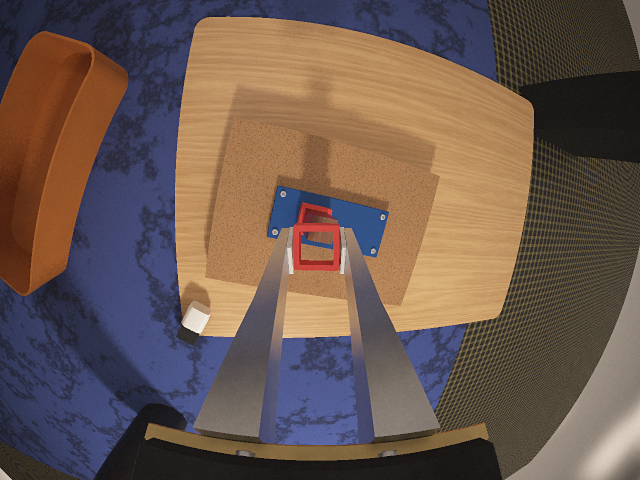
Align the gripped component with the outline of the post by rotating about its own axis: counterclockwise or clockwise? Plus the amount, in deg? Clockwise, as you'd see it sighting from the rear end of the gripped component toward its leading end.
clockwise, 13.5 deg
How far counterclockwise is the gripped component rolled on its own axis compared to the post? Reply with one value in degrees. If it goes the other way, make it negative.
13.5
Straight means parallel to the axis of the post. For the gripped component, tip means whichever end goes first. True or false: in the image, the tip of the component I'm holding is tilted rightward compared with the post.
True
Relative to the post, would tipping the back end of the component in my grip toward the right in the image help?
Yes
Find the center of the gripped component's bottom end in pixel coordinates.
(317, 244)
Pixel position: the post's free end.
(322, 229)
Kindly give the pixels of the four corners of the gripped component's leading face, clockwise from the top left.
(295, 222), (339, 223), (338, 265), (295, 265)
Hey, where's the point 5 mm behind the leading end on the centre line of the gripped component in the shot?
(316, 246)
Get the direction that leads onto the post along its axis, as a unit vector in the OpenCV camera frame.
[-0.19, -0.26, 0.95]
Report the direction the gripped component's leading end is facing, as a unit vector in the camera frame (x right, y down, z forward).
[0.06, -0.22, 0.97]
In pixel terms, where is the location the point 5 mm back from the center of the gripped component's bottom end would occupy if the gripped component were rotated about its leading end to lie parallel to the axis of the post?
(318, 247)
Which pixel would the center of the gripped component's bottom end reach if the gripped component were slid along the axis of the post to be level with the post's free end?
(307, 231)
